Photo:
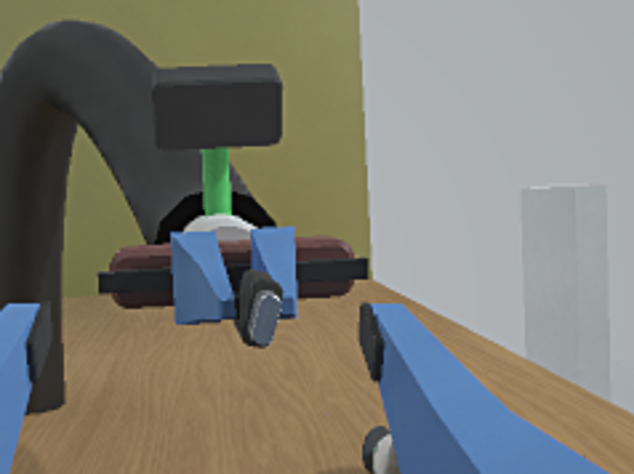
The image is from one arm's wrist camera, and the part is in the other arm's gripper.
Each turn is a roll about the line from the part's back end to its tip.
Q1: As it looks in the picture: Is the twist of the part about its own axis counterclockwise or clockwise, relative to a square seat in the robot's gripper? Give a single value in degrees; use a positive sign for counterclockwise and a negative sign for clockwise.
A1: -16.1
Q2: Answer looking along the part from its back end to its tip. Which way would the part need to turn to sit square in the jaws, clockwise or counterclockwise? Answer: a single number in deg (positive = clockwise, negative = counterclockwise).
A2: 16.1
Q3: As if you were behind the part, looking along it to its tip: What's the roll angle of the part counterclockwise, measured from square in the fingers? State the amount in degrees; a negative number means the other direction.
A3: 16.1
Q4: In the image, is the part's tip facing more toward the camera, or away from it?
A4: toward
